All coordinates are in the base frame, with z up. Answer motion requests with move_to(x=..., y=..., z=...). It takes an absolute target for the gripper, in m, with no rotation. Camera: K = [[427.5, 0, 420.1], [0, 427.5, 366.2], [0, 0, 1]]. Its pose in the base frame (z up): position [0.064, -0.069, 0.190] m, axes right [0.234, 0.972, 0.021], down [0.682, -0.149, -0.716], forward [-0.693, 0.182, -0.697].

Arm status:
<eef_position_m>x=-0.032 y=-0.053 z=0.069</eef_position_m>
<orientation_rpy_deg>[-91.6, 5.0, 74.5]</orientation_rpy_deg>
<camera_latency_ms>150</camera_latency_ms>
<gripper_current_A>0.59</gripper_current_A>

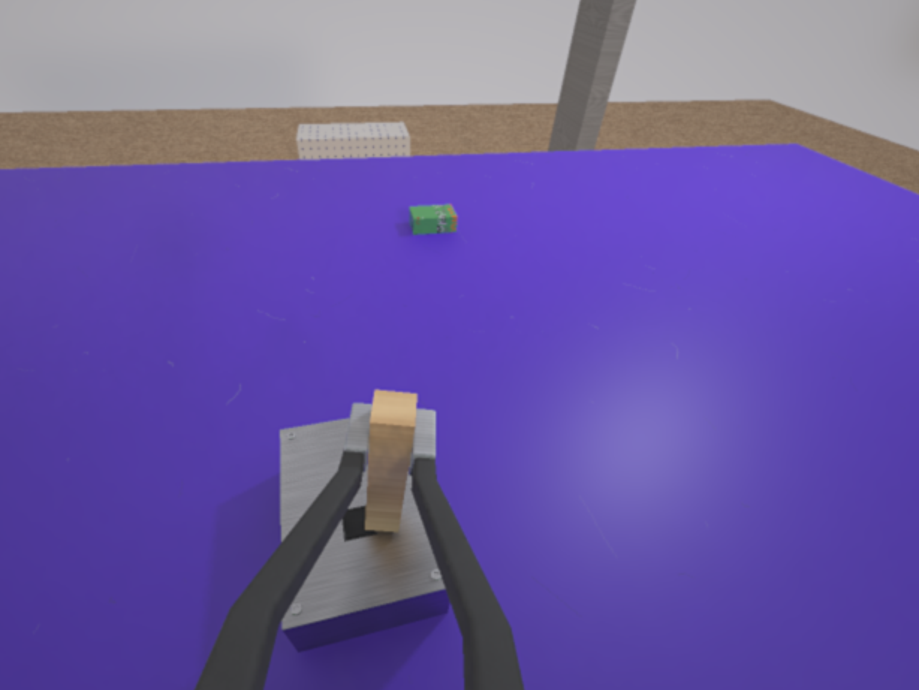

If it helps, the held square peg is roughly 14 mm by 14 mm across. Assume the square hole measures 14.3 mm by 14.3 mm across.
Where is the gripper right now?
x=-0.032 y=-0.053 z=0.069
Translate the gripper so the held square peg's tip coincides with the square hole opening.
move_to(x=-0.033, y=-0.064, z=0.066)
